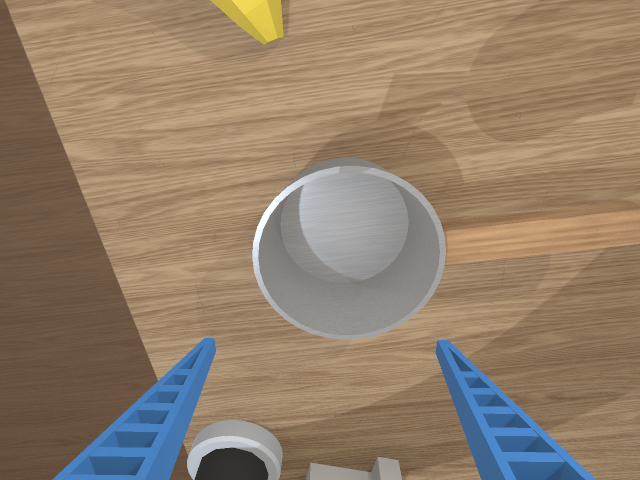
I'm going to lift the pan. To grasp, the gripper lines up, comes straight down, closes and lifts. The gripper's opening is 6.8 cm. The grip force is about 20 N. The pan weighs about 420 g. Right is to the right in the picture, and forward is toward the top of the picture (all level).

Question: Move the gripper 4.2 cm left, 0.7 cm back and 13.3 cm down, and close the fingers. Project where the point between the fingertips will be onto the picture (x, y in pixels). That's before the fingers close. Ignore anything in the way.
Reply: (261, 217)

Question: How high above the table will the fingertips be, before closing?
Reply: 2.8 cm

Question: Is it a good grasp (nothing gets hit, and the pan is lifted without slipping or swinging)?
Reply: No
